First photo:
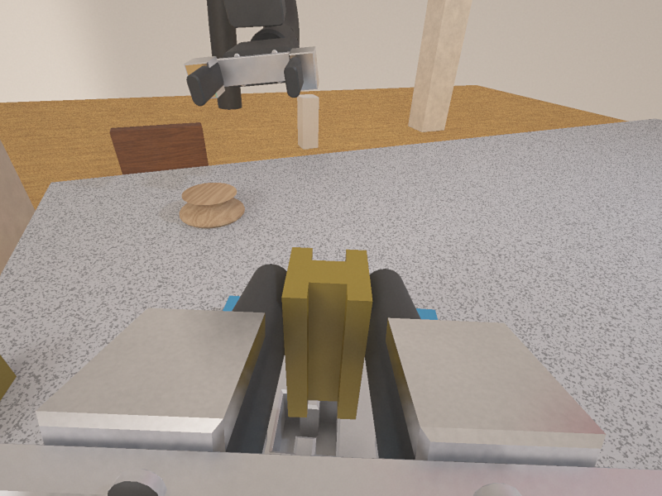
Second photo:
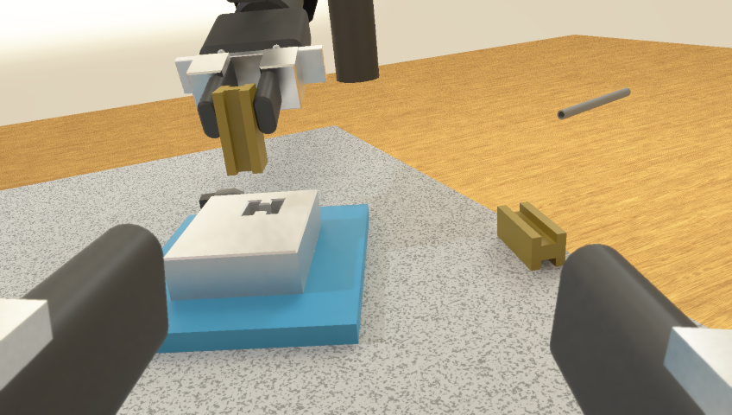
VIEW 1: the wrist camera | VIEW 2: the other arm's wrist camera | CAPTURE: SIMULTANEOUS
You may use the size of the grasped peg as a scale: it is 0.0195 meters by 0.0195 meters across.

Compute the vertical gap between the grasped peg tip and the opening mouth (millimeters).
23.0
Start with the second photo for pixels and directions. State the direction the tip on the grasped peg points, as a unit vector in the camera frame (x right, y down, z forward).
[0.08, 0.92, 0.38]
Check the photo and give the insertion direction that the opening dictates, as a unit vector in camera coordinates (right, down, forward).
[0.08, 0.92, 0.38]
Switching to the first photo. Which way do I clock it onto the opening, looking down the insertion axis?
Clockwise
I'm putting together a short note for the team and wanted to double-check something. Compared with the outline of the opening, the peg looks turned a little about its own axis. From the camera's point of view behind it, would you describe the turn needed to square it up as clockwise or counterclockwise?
Clockwise
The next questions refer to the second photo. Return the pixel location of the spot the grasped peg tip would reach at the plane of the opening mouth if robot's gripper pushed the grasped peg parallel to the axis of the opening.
[254, 206]
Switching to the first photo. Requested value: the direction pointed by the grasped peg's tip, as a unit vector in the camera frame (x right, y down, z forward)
[-0.04, 0.83, 0.56]
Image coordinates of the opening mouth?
[307, 420]
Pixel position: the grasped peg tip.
[323, 388]
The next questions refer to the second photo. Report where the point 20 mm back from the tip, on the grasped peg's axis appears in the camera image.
[242, 134]
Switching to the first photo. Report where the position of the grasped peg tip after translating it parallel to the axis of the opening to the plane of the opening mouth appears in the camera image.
[321, 427]
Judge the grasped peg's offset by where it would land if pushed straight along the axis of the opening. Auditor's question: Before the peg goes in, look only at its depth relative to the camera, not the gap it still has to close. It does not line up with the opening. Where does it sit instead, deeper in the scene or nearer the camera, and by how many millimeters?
Nearer the camera, 2.5 mm
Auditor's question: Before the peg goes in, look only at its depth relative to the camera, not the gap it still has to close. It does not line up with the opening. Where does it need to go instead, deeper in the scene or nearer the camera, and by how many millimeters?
Deeper in the scene, 2.5 mm
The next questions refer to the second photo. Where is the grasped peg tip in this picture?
[248, 168]
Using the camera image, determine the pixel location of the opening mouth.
[262, 206]
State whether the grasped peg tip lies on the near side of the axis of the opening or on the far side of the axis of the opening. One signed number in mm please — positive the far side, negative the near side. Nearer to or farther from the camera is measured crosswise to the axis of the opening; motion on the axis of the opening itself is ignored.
3.4
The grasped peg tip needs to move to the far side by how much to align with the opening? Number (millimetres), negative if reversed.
-3.4
